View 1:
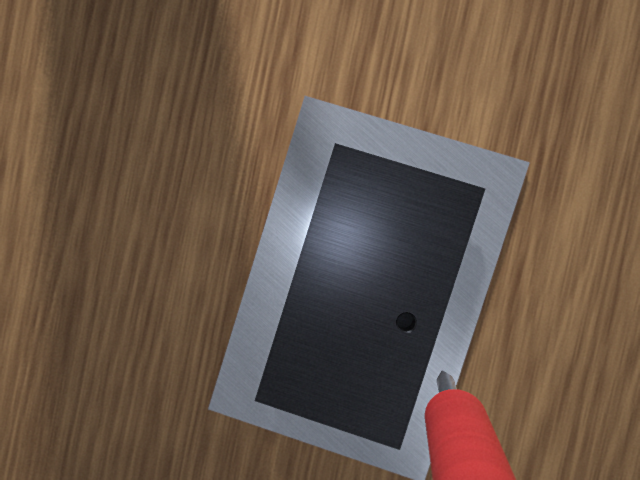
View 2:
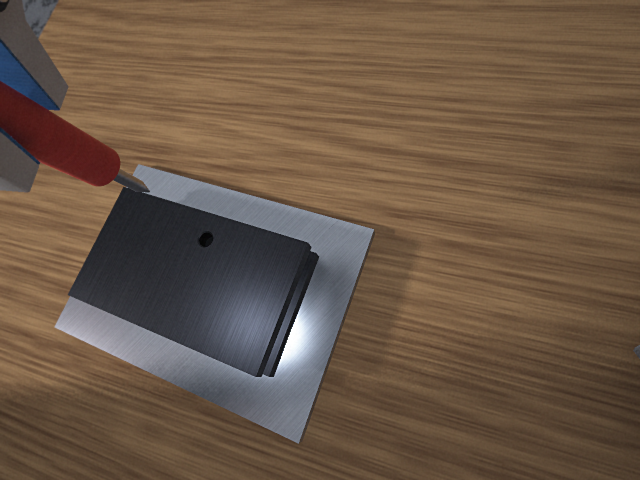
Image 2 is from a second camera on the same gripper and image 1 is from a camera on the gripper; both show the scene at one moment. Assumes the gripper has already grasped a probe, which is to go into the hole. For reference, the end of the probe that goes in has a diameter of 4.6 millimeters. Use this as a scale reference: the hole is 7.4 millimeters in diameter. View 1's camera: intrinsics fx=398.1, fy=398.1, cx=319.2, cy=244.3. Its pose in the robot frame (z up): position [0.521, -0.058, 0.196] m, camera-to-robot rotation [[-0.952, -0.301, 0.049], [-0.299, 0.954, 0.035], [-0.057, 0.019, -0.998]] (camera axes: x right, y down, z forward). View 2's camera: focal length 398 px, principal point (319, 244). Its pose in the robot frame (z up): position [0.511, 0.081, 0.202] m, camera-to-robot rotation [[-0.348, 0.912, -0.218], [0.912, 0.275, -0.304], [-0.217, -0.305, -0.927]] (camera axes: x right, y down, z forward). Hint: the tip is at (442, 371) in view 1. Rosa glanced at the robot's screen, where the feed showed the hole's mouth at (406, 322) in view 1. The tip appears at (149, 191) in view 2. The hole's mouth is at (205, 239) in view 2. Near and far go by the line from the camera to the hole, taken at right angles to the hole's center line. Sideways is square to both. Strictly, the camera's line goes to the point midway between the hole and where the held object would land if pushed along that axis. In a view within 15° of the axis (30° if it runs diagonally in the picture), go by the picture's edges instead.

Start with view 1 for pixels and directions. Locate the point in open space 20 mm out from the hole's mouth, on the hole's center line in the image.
(415, 334)
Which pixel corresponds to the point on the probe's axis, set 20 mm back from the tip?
(451, 404)
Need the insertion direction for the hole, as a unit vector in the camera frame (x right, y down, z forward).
[0.06, -0.02, 1.00]
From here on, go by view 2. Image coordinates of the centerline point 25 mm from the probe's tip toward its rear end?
(104, 168)
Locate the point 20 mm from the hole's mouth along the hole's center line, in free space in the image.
(184, 225)
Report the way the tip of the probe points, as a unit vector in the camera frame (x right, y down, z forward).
[0.16, 0.17, 0.97]
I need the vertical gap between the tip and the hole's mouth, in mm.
51
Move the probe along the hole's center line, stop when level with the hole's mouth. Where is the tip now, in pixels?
(211, 235)
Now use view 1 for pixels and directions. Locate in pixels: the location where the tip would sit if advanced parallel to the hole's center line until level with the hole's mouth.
(411, 330)
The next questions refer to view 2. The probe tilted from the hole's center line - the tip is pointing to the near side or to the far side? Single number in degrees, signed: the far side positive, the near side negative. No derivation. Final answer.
+7
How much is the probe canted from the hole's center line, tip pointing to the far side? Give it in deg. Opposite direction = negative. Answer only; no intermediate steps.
+7
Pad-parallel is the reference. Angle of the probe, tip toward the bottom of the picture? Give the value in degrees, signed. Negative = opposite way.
-11
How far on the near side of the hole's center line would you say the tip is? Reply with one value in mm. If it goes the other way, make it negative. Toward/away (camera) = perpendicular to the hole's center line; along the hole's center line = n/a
+2
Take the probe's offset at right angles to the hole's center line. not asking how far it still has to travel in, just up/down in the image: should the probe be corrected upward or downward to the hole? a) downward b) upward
a
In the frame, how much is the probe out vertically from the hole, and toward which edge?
3 mm, toward the top edge
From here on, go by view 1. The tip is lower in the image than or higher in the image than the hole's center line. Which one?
Lower
